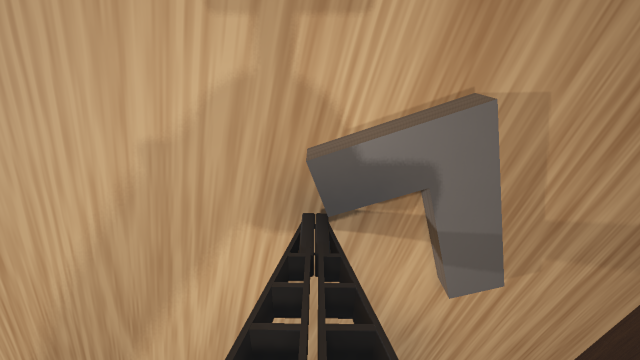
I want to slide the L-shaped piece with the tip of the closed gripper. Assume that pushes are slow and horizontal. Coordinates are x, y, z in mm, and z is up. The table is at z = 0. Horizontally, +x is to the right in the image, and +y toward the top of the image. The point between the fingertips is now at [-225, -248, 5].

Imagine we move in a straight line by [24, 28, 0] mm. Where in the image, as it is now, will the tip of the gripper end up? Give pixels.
[368, 170]

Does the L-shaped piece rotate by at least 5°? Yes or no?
Yes

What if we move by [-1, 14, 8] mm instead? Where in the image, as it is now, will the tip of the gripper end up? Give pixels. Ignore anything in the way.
[312, 208]

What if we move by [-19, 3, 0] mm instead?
[276, 219]
